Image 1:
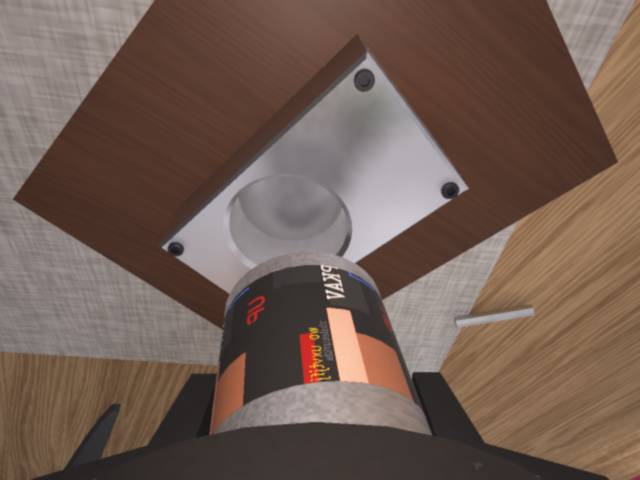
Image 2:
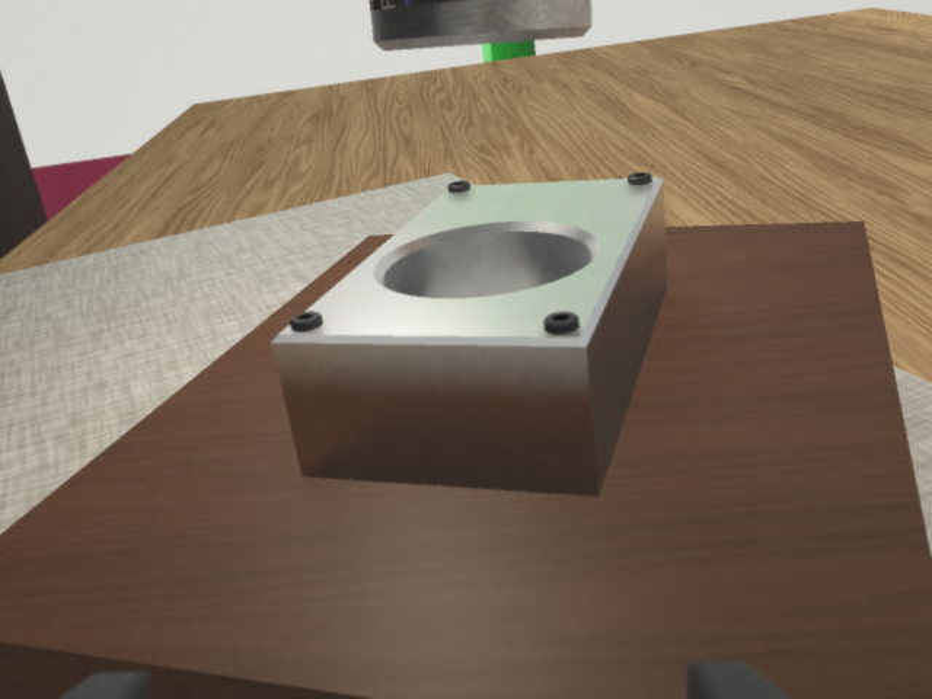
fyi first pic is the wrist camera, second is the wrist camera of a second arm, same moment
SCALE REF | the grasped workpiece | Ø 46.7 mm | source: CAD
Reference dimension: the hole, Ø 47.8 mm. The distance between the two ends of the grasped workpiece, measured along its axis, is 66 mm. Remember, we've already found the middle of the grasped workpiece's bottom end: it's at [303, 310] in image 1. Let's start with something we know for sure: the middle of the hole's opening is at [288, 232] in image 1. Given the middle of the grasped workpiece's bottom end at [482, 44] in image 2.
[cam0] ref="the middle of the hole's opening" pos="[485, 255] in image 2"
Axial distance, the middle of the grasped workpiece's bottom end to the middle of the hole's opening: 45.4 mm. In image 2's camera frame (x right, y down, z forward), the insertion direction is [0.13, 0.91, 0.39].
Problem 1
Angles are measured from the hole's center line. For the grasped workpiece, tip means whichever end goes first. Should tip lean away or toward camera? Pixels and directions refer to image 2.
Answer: away
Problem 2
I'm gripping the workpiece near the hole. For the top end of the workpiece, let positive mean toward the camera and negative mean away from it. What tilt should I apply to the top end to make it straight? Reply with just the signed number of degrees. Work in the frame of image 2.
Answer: 6
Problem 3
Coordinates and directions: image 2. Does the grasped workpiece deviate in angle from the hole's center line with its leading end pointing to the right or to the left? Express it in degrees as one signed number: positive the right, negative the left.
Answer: -3
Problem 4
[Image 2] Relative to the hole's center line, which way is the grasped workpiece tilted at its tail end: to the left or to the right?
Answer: right
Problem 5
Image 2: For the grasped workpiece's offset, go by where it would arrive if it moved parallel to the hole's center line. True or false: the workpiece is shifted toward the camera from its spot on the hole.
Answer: False
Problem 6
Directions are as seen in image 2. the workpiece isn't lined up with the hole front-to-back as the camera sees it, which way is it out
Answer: back, away from the camera
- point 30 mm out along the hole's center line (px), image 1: [283, 283]
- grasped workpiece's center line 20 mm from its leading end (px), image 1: [310, 363]
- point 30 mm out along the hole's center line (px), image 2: [469, 124]
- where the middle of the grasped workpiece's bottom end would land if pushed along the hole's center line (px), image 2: [505, 245]
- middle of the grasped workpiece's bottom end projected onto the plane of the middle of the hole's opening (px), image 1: [306, 226]
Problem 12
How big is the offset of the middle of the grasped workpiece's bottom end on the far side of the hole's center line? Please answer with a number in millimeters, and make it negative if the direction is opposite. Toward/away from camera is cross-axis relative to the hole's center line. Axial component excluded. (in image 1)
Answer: -3
